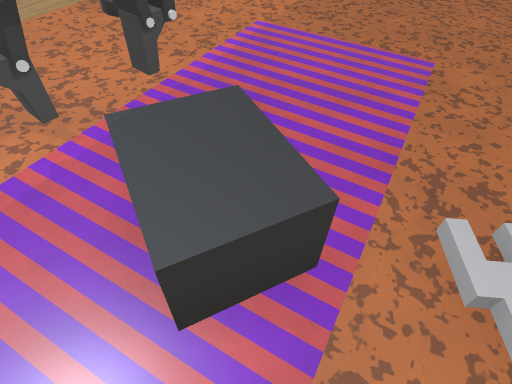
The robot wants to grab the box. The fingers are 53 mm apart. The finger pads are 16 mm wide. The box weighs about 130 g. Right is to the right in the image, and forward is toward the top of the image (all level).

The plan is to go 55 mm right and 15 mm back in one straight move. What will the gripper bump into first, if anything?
Nothing
